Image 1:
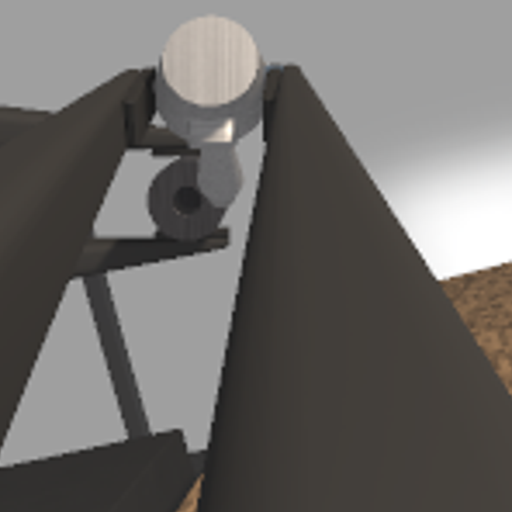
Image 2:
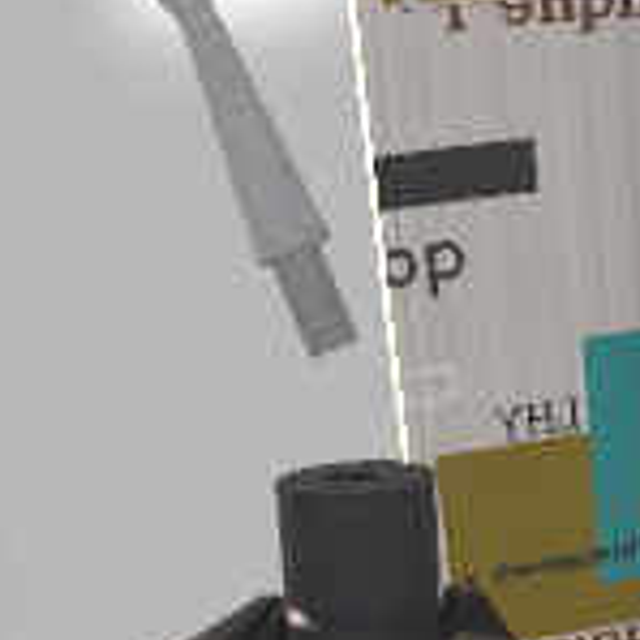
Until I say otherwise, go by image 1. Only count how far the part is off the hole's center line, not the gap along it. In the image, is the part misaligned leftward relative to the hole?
No
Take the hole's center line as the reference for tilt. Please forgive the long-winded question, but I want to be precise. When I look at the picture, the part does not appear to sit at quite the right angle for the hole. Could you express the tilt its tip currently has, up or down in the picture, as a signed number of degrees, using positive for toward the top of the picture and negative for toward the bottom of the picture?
-20°
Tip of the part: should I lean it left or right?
Right.
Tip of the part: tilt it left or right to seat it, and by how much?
Right by 3°
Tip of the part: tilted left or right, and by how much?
Left by 3°
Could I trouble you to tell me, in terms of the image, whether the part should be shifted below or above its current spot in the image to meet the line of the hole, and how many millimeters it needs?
Below, 2.4 mm
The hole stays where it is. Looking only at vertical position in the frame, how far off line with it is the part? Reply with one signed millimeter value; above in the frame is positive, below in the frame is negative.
+2.4 mm
